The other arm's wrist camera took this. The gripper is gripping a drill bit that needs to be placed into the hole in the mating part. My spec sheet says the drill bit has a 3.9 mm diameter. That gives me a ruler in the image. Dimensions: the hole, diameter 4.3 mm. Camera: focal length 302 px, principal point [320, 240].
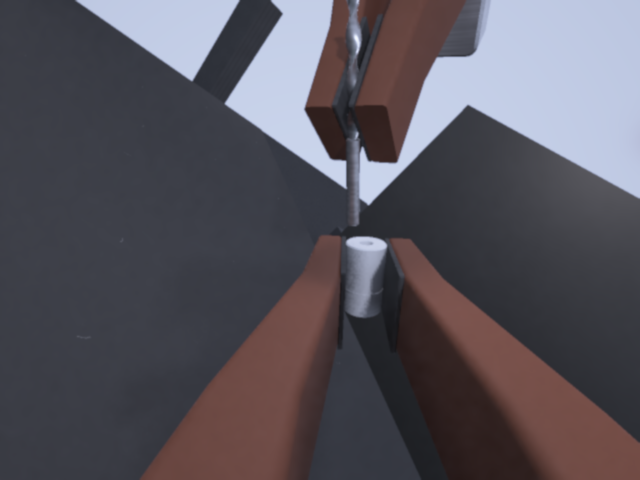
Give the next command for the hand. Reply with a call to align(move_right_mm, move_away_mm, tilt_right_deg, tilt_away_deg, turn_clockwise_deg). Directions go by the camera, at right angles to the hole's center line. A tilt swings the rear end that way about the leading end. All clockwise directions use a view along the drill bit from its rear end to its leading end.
align(4.6, 2.8, 3, 8, 0)
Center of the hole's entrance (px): [366, 242]
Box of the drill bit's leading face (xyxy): [346, 221, 359, 226]
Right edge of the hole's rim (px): [372, 243]
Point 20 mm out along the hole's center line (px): [370, 180]
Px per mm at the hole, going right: 3.1
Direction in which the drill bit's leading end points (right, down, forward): [0.04, 0.90, 0.44]
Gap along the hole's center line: 6.8 mm
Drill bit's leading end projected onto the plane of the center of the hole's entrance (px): [351, 244]
